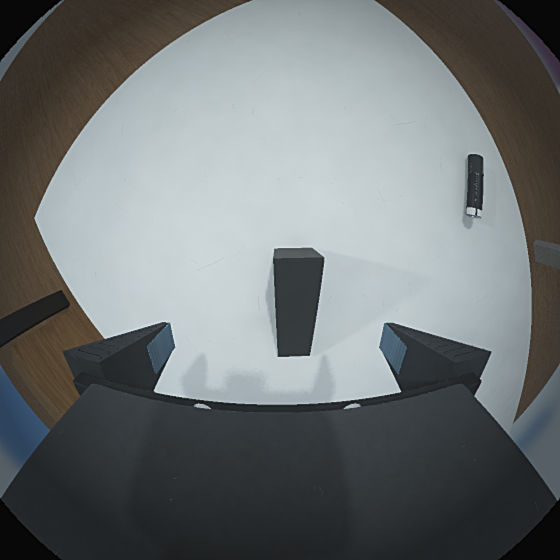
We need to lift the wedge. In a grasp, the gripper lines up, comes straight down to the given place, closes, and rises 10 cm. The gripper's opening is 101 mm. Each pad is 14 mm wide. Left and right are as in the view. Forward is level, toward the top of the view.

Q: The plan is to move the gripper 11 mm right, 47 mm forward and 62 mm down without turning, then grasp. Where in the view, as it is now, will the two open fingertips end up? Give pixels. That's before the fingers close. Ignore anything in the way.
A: (218, 228) and (364, 230)

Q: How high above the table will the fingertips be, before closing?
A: 24 mm

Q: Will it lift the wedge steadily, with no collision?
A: No.
